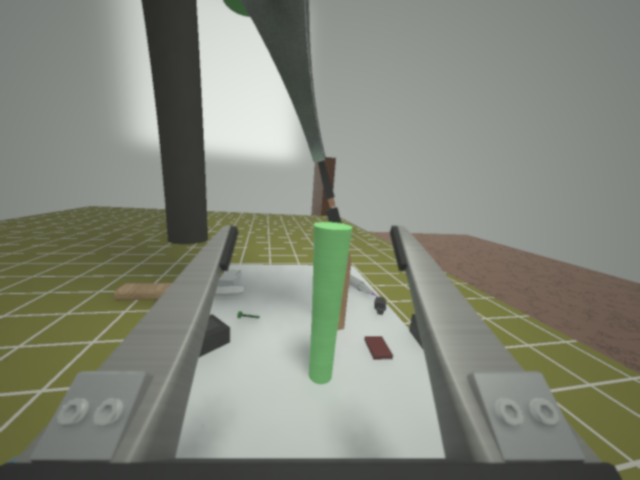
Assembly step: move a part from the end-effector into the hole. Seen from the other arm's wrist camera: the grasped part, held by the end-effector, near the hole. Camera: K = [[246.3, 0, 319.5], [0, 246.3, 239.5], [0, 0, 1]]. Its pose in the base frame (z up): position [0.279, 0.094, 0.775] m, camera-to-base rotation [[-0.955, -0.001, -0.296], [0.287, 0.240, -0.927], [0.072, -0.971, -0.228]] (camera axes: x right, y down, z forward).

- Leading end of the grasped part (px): (332, 206)
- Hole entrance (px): (331, 209)
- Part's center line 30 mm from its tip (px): (323, 172)
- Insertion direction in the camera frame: [0.27, 0.90, 0.36]
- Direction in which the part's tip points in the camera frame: [0.27, 0.90, 0.36]
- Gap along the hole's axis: 1.5 mm
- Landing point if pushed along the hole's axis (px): (333, 208)
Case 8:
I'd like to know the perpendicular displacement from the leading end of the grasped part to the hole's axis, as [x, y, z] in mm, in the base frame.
[1.4, 0.2, -0.6]
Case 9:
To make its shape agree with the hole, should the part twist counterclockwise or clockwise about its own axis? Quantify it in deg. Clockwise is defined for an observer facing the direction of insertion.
Unclear from this view: somewhere between 31.0° clockwise and 40.0° counterclockwise. I'd look again from closer, or from another side.
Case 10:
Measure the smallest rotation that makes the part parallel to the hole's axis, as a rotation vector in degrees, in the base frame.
[0, 0, 0]
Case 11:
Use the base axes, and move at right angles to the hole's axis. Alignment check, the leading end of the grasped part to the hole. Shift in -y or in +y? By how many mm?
Unclear from this view: probably between 5.0 mm -y and 5.0 mm +y. I'd look again from closer, or from another side.
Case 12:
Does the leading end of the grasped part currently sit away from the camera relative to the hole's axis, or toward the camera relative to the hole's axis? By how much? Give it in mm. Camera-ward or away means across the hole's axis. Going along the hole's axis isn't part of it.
Hard to tell from this view: somewhere between 9.0 mm toward and 6.0 mm away. I'd look again from closer, or from another side.
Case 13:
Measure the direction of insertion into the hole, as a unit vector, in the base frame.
[-0.36, -0.04, -0.93]
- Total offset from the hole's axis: 1.6 mm
